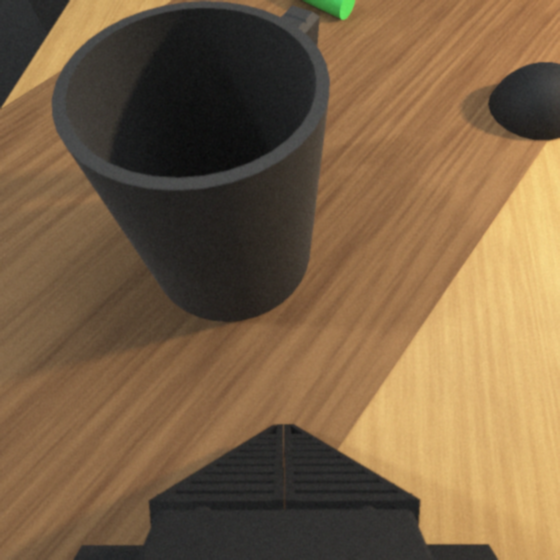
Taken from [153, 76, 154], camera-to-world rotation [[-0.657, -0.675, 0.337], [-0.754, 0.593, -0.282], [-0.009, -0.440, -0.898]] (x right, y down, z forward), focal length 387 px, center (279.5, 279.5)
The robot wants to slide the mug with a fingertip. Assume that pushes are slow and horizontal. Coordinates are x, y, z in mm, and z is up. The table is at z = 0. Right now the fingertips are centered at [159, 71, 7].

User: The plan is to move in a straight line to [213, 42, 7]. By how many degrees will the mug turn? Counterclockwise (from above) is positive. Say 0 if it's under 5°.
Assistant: 0
